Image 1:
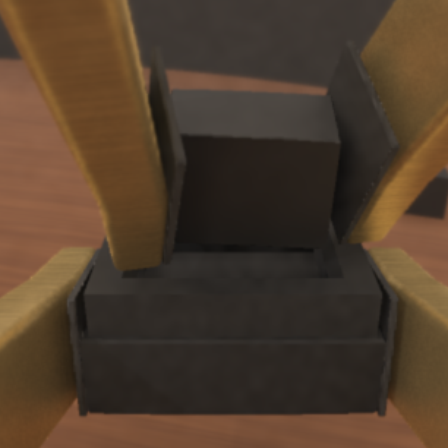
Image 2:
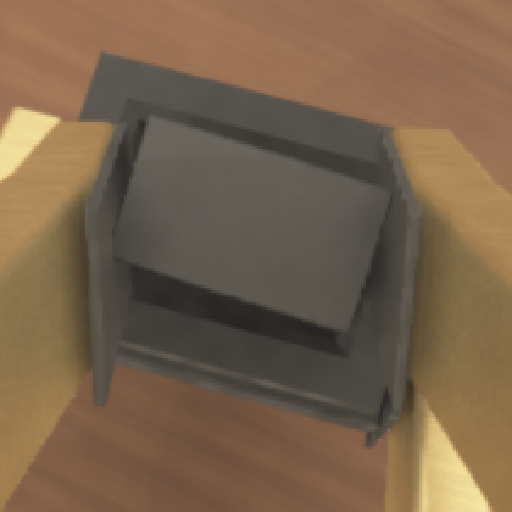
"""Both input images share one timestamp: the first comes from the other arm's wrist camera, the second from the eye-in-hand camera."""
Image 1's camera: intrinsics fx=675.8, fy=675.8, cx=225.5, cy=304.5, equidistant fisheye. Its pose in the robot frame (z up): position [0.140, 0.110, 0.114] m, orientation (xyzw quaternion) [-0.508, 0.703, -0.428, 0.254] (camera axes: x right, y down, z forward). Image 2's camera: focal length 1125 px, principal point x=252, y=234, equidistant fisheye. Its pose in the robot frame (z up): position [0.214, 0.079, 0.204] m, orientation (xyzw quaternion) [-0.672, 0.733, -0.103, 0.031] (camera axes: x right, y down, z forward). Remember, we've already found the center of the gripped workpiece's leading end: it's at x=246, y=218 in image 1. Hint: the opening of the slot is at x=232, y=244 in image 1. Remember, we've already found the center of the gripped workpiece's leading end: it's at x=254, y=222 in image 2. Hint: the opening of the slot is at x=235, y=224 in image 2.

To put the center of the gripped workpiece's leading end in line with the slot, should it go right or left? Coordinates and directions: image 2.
Left

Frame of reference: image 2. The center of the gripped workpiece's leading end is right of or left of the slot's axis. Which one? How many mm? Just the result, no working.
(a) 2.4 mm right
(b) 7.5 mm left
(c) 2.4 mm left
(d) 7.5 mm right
a

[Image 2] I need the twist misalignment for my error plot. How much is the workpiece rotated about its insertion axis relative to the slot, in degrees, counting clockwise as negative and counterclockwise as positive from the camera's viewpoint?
-2°

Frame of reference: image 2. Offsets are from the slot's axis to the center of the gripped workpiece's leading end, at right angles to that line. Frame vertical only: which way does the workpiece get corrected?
Toward the top

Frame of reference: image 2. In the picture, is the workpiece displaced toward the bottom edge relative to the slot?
Yes

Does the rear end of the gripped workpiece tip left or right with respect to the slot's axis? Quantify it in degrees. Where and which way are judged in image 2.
3 degrees left

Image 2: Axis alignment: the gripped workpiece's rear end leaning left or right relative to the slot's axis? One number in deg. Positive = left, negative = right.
3

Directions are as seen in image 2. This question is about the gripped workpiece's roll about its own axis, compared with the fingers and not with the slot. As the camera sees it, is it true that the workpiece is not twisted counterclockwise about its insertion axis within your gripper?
Yes

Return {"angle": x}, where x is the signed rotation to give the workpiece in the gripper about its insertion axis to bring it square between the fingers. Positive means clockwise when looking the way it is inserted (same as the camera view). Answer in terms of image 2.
{"angle": -17}

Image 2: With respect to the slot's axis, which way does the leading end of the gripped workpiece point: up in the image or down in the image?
Up

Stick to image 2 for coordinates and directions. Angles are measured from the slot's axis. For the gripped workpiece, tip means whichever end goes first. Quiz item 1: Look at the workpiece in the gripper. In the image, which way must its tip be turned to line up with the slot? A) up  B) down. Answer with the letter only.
B
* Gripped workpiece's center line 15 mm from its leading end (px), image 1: x=249, y=145
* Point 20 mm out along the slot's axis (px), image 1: x=232, y=139
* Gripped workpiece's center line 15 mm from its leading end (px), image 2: x=251, y=223
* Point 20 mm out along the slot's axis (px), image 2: x=235, y=185
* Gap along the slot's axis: 5.3 mm
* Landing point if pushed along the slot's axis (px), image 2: x=253, y=231
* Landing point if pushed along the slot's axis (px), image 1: x=246, y=244
